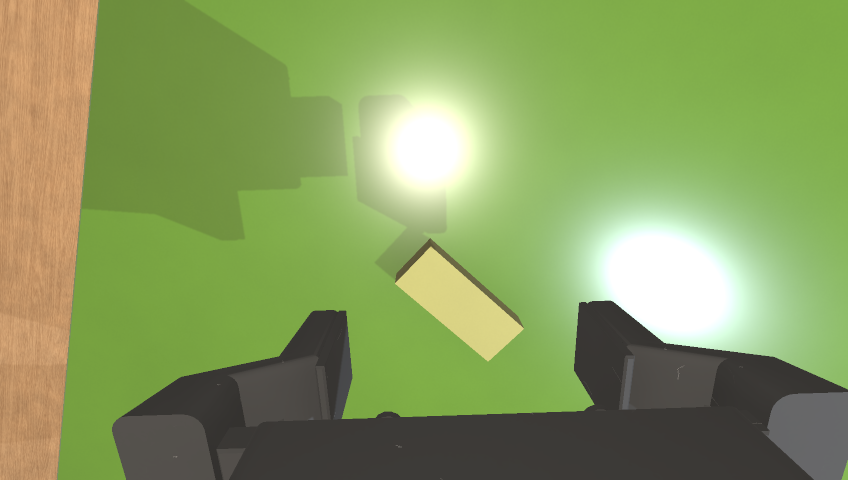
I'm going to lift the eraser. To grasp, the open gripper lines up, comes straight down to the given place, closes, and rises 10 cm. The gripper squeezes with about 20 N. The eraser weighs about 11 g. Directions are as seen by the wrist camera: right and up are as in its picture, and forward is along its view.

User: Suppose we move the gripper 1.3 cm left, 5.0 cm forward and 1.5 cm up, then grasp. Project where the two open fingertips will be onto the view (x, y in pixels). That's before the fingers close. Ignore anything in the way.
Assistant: [340, 276] and [500, 271]

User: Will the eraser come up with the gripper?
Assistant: Yes

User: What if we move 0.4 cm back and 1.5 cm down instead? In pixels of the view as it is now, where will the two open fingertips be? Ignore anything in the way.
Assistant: [347, 400] and [580, 392]

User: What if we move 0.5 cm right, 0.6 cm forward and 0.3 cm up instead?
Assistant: [368, 330] and [583, 323]
